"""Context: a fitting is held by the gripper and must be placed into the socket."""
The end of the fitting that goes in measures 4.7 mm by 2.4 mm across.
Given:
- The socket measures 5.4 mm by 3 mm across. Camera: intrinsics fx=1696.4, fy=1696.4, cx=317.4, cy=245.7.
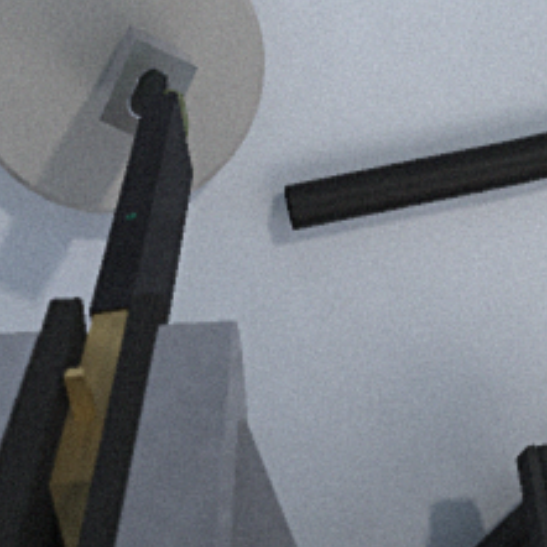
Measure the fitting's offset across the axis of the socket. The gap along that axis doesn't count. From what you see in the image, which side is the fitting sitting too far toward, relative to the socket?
The right
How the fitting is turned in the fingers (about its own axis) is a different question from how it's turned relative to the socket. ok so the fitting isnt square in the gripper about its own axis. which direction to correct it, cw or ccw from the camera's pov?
cw
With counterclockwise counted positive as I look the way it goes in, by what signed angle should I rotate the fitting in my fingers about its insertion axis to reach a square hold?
-6°
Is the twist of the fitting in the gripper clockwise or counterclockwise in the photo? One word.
counterclockwise
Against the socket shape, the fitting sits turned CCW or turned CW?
CCW
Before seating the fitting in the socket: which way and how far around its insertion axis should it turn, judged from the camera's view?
clockwise 36°
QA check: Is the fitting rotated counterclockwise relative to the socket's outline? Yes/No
Yes
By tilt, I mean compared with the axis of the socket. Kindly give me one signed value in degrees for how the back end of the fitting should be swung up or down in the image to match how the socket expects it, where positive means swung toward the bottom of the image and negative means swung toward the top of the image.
-14°
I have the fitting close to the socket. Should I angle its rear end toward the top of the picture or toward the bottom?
Top
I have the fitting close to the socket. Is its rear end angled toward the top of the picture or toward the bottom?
Bottom
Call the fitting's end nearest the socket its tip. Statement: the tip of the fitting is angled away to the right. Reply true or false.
true
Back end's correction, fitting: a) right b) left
a
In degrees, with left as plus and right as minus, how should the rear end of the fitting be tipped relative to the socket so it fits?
-7°
